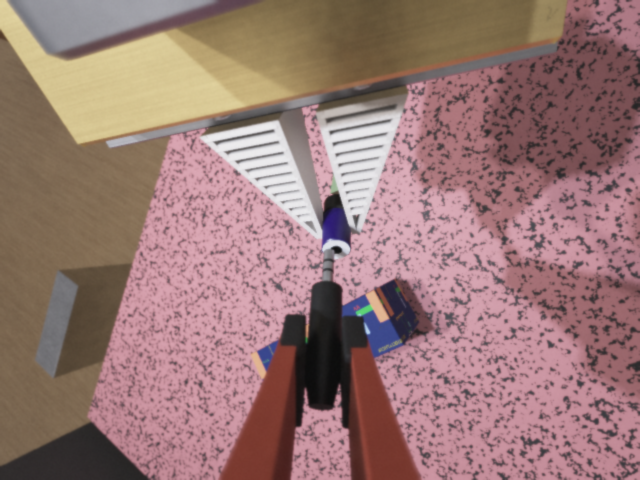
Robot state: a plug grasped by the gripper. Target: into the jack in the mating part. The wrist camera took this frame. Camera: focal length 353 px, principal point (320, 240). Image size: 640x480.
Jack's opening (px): (336, 249)
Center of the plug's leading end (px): (329, 250)
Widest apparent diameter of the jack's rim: 13 px
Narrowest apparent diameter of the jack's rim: 8 px
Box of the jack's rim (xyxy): [329, 245, 342, 253]
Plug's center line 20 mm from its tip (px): (326, 307)
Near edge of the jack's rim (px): (336, 245)
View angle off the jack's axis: 48°
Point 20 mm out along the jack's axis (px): (335, 301)
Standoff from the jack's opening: 1.9 mm
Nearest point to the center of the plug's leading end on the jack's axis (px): (336, 254)
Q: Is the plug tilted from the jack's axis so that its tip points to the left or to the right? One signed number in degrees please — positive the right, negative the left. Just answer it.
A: 1
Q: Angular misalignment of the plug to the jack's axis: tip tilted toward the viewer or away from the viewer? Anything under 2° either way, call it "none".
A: Toward
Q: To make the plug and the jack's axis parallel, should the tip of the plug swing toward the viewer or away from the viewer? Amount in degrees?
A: 5° away
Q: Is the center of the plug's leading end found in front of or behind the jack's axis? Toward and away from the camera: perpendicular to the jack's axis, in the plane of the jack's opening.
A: In front
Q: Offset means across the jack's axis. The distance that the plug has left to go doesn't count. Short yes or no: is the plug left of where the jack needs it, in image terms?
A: Yes
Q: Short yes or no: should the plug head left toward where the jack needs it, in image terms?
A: No
